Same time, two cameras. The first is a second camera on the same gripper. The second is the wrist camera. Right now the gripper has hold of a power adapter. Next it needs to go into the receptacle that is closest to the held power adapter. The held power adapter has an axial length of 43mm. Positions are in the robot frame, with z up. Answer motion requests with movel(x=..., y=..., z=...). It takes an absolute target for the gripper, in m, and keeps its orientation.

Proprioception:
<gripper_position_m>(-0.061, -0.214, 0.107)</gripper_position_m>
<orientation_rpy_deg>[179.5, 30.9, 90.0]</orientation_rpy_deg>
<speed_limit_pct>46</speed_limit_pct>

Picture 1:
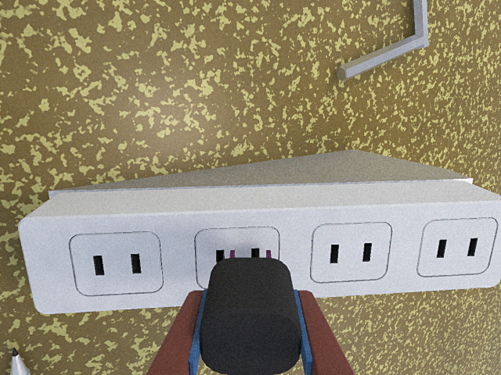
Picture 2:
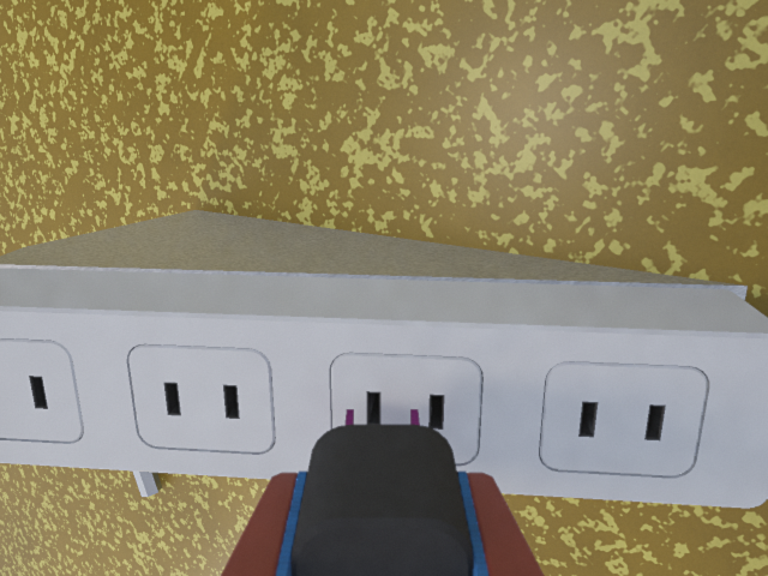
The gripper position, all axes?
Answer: (-0.061, -0.214, 0.107)
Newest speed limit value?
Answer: 46%
